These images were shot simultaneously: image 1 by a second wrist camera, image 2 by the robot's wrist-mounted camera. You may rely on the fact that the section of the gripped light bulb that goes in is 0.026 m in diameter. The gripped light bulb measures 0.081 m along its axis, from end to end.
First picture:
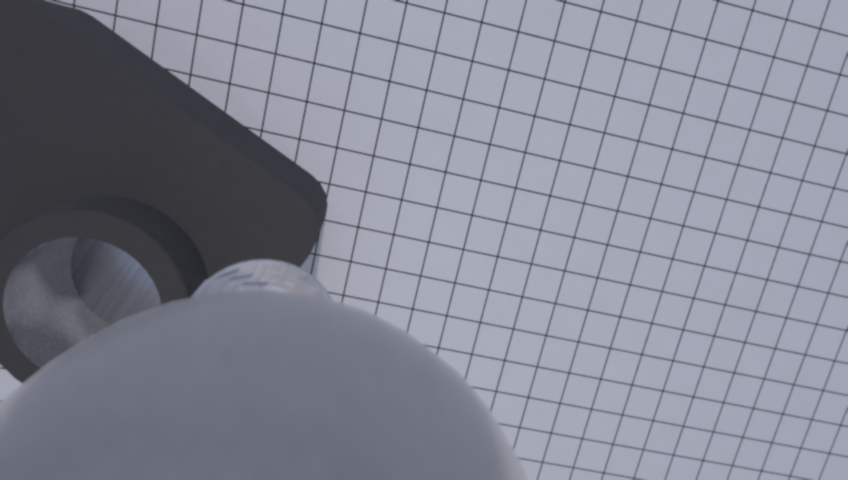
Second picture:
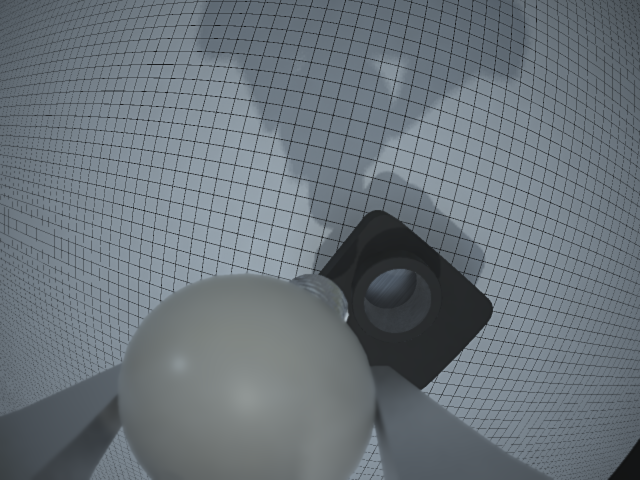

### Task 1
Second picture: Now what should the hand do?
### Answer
Swing the gripped light bulb's tail end 8 deg to the right and 3 deg away from the viewer, pivoting on its leading end. Shift the gripped light bulb 31.7 mm to the right and 5.4 mm away from the viewer. Then push it straight in.
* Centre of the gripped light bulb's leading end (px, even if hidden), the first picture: [262, 330]
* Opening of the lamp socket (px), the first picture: [83, 311]
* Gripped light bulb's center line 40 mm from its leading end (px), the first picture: [256, 472]
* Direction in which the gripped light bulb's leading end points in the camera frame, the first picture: [-0.21, -0.26, 0.94]
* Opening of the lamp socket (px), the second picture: [398, 302]
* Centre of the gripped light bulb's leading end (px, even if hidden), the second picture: [313, 307]
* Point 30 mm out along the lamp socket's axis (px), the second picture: [414, 337]
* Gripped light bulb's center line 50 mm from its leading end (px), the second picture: [259, 382]
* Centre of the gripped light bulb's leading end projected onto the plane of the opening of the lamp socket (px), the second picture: [315, 298]
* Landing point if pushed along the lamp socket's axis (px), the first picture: [270, 312]
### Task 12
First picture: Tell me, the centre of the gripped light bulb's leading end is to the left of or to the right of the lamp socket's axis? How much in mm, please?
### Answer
Right, 32.1 mm
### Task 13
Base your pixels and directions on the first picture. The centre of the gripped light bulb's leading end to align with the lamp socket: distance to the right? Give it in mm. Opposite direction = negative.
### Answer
-32.1
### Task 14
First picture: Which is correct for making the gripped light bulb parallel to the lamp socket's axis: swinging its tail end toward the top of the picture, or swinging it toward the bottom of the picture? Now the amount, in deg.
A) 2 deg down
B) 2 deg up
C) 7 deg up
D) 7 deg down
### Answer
B
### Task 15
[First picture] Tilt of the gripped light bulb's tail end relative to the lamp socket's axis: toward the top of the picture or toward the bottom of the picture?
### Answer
Down
